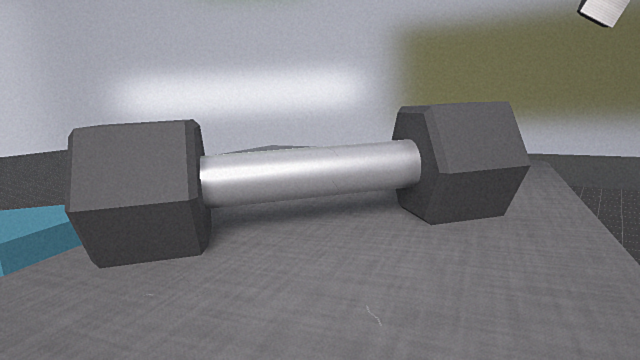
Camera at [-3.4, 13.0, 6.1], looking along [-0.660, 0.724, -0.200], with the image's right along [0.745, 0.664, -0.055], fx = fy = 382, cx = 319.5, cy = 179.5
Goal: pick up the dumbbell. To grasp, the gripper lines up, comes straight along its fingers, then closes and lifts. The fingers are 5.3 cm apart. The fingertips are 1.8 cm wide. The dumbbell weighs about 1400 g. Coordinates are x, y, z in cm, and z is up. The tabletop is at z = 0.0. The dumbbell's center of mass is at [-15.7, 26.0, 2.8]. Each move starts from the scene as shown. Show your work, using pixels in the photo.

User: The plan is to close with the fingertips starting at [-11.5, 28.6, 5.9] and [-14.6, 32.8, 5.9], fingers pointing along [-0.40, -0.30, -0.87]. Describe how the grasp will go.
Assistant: Open fingertips: [418, 100] and [404, 100]
Their height above the table: 5.9 cm
Way in: clear.
The fingers overlap it by 0.2 cm from their tips.
They meet a corner or a slope.
That's too steep for friction to hold.
Answer: It slips out of the fingers as they lift.

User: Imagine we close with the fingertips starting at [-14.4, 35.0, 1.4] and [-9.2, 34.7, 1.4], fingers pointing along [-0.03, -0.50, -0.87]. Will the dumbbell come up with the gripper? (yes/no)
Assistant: Open fingertips: [424, 171] and [513, 179]
Their height above the table: 1.4 cm
Way in: clear.
The fingers overlap it by 2.0 cm from their tips.
They meet a corner or a slope.
That's too steep for friction to hold.
Answer: no
